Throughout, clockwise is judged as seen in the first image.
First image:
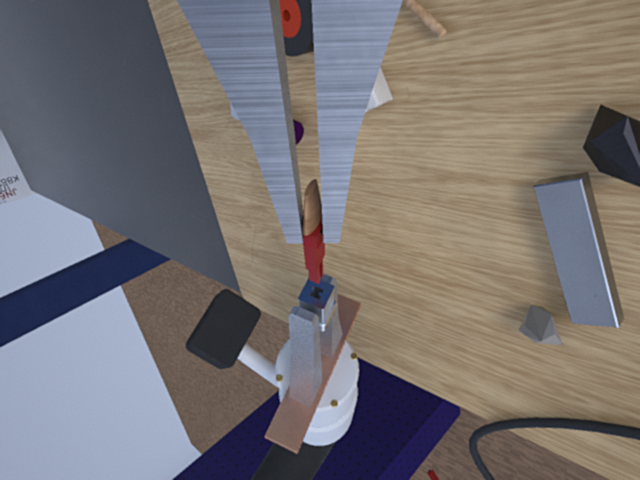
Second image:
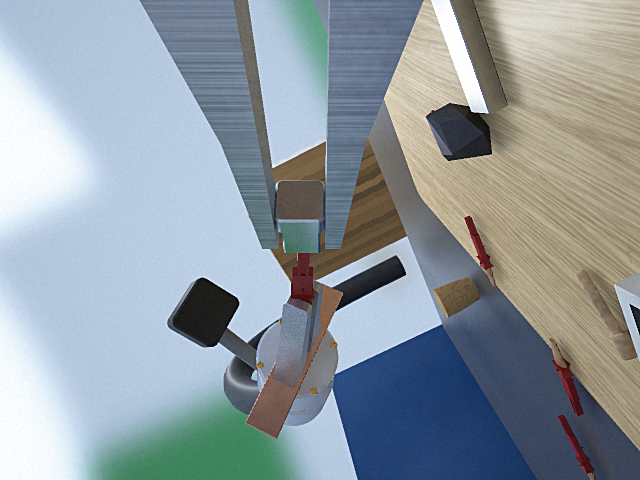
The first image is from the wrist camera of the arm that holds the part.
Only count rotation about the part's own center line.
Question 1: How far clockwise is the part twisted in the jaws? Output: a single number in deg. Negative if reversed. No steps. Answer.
26
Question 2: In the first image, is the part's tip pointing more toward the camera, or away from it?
away
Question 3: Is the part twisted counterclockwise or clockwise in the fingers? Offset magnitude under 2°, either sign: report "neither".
clockwise
